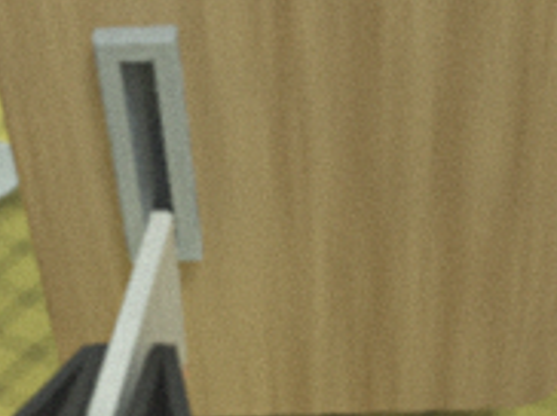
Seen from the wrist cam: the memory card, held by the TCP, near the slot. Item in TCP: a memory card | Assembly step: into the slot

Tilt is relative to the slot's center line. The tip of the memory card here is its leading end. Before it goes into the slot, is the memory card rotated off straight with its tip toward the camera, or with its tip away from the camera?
It's rotated with its tip toward the camera.

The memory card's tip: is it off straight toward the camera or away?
Toward, by 5.2°.

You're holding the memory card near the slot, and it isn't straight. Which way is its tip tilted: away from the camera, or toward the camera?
toward

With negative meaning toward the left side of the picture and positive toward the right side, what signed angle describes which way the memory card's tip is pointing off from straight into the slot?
+6.3°

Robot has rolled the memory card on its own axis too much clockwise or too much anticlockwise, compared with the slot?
clockwise

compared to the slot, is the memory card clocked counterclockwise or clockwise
clockwise

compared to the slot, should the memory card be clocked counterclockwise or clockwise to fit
counterclockwise

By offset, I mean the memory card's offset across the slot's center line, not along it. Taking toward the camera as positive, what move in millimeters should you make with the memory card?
5.7 mm

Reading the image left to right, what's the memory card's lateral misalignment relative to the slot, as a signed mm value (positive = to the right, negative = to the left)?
+4.4 mm

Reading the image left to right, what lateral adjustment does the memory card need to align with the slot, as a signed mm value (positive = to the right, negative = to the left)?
-4.4 mm

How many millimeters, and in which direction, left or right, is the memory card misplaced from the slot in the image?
4.4 mm, right
